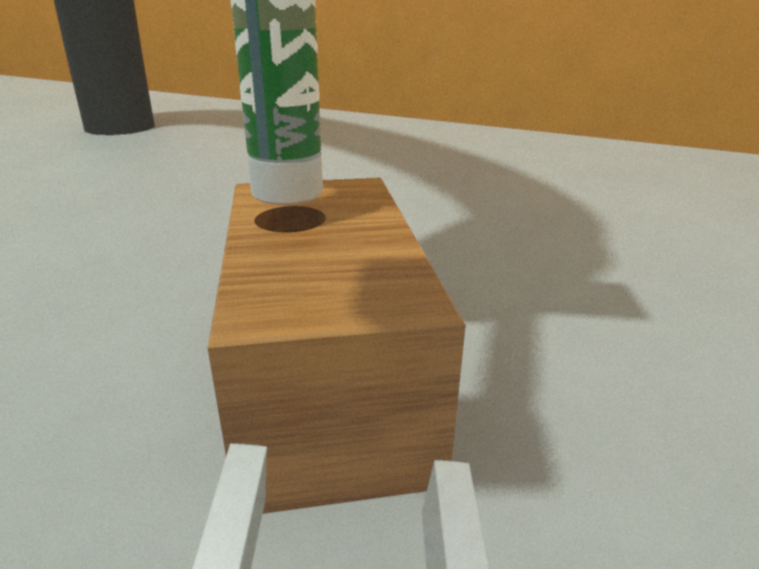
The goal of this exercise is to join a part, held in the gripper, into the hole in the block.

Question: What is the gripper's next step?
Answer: It's lined up and straight, so push it straight in.
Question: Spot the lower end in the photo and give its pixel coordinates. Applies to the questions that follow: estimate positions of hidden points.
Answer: (287, 194)
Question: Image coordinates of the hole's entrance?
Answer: (290, 218)
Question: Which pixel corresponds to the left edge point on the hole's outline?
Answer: (254, 220)
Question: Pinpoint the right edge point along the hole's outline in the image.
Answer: (326, 216)
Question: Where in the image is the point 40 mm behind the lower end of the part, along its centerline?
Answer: (275, 24)
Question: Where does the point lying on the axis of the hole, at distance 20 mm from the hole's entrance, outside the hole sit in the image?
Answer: (285, 143)
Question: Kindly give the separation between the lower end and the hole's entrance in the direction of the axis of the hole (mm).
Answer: 6.9 mm
